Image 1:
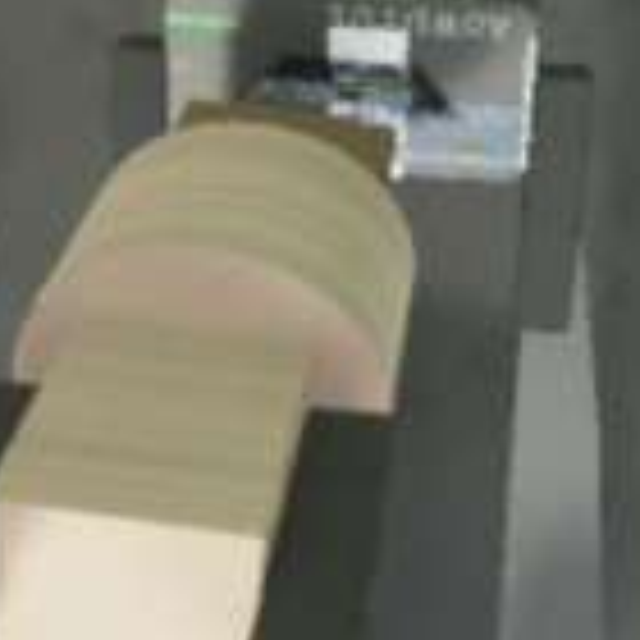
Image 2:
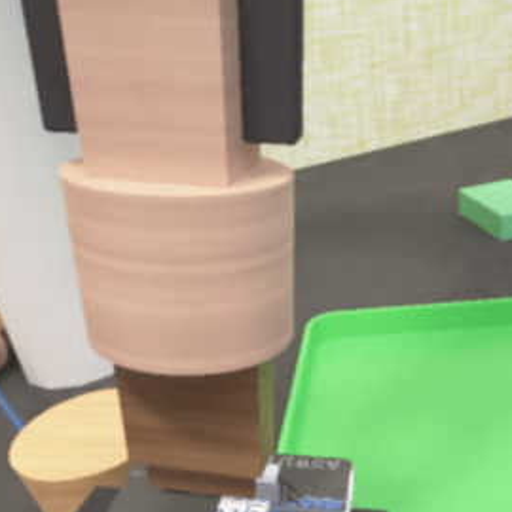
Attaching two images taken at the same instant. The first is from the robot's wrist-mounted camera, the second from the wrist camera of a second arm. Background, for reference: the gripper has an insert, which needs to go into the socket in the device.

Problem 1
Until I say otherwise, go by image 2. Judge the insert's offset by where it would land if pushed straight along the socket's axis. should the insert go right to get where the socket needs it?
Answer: yes
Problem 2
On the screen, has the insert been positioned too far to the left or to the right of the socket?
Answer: It has been positioned too far to the left.
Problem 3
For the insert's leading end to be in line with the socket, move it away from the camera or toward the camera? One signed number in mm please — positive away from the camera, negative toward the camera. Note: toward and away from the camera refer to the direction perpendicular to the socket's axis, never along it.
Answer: 3
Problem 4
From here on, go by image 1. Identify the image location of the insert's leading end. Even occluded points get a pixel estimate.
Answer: (300, 121)
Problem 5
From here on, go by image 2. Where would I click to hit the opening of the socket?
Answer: (239, 485)
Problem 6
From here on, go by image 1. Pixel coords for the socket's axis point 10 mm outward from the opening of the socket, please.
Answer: (339, 114)
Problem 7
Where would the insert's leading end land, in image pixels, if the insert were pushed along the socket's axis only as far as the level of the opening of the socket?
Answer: (303, 114)
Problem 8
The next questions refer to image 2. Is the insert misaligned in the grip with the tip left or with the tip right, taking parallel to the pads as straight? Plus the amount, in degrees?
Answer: 0°
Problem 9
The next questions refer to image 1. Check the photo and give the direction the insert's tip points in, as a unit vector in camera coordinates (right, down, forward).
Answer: [0.09, -0.41, 0.91]
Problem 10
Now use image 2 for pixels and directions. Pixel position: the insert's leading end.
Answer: (205, 487)
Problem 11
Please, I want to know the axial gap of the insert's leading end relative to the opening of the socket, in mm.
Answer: 3 mm
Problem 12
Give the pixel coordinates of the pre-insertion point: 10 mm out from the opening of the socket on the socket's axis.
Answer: (237, 450)
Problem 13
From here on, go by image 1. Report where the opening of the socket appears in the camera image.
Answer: (348, 85)
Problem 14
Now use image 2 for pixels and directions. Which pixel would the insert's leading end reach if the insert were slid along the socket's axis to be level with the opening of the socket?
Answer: (206, 497)
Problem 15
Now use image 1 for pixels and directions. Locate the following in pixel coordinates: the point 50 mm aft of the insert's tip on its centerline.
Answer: (234, 301)
